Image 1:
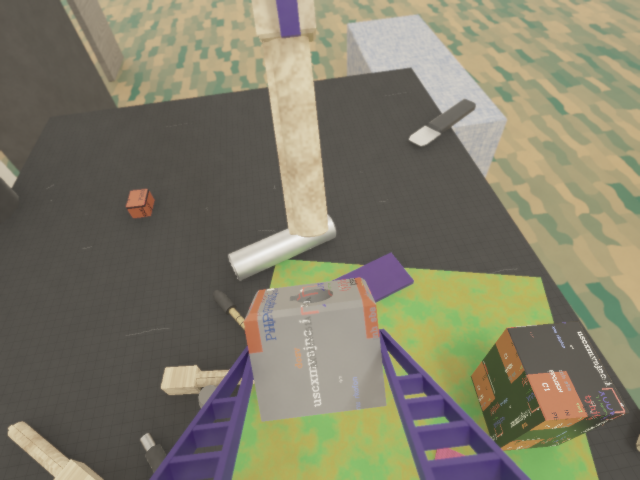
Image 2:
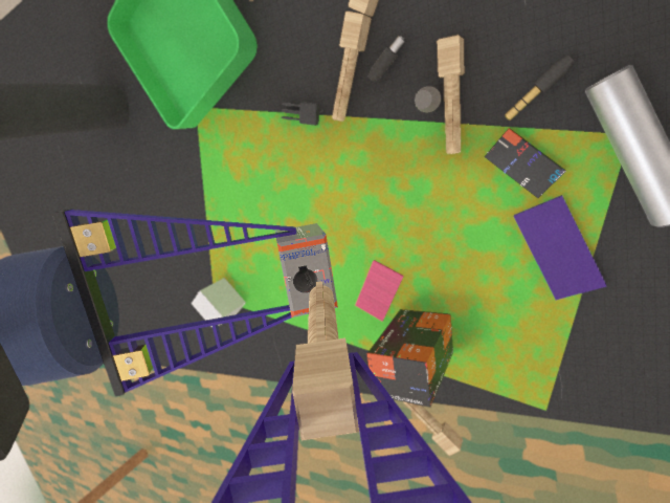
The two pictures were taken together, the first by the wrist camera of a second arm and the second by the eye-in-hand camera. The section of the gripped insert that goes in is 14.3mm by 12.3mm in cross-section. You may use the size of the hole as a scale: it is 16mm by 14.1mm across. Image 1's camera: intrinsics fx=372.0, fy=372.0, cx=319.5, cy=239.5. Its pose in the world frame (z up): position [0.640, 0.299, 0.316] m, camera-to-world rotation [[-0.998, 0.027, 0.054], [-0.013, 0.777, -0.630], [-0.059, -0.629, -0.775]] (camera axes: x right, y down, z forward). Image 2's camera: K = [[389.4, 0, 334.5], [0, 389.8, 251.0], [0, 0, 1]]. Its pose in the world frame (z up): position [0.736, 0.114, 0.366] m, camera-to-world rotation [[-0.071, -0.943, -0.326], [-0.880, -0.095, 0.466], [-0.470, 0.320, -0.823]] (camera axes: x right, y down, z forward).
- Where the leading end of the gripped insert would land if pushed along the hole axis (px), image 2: [315, 282]
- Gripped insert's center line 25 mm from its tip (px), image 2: [322, 316]

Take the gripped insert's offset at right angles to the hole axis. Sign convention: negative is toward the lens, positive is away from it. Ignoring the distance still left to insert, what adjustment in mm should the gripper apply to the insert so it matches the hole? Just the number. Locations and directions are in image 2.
-3.2

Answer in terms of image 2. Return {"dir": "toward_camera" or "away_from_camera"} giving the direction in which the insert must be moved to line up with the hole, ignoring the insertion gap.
{"dir": "toward_camera"}
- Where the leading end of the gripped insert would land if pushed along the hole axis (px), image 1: [319, 289]
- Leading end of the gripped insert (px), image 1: [312, 232]

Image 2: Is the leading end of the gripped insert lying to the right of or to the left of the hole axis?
Right
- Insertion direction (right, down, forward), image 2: [-0.18, -0.22, 0.96]
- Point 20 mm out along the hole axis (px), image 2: [309, 292]
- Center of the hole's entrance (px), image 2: [305, 281]
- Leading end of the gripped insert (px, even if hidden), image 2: [321, 295]
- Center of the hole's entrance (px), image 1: [314, 295]

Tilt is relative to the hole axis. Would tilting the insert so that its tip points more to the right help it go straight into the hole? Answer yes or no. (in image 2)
no

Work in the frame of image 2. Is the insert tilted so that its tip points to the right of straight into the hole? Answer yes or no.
yes
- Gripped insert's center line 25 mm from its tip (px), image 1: [303, 163]
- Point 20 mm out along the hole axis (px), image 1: [306, 242]
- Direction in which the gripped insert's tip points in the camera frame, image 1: [0.11, 0.94, 0.33]
